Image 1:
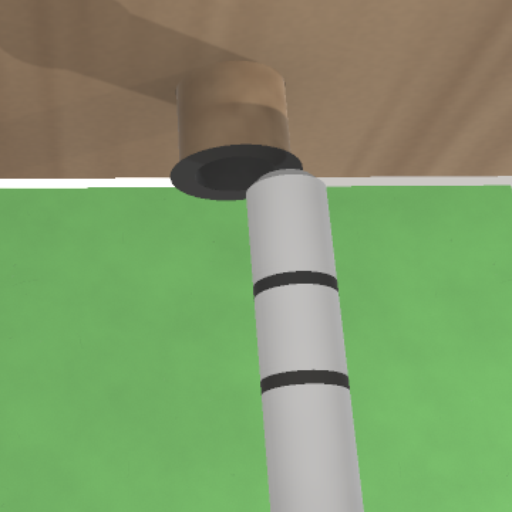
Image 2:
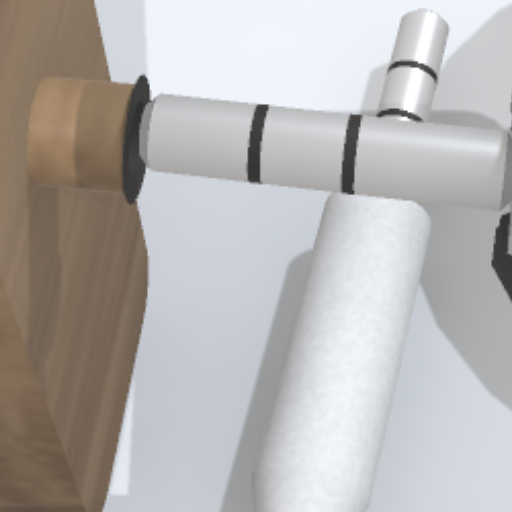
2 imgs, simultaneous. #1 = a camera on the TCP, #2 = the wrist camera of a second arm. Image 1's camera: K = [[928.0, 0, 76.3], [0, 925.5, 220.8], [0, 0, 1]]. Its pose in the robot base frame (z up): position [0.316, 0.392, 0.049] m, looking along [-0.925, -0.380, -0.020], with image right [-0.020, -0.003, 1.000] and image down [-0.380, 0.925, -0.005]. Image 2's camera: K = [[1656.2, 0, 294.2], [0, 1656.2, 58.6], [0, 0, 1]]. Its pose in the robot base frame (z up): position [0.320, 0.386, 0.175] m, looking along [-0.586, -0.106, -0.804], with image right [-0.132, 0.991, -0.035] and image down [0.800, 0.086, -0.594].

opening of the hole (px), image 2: x=137, y=139

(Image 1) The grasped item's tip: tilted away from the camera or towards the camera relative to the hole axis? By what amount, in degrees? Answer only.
away, 1 degree

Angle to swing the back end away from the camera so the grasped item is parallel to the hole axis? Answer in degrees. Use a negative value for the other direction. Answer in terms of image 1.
1
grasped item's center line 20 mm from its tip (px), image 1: x=308, y=428
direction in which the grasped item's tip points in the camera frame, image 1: [0.00, -0.92, 0.40]
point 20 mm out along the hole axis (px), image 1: x=252, y=414
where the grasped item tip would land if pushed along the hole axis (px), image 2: x=128, y=129
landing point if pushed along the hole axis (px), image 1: x=283, y=166
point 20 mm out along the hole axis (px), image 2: x=375, y=161

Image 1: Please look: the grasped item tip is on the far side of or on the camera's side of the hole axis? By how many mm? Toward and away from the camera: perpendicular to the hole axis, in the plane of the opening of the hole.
camera's side, 0.7 mm
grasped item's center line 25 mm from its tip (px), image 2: x=452, y=165
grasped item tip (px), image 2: x=145, y=130
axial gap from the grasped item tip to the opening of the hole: 1.4 mm
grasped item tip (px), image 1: x=284, y=181
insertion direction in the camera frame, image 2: [-0.99, -0.09, 0.11]
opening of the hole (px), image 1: x=235, y=173
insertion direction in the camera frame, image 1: [0.00, -0.92, 0.38]

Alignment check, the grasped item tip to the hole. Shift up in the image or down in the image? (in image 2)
down

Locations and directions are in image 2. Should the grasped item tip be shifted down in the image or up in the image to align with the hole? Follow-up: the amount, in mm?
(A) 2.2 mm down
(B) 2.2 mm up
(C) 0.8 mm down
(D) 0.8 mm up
C
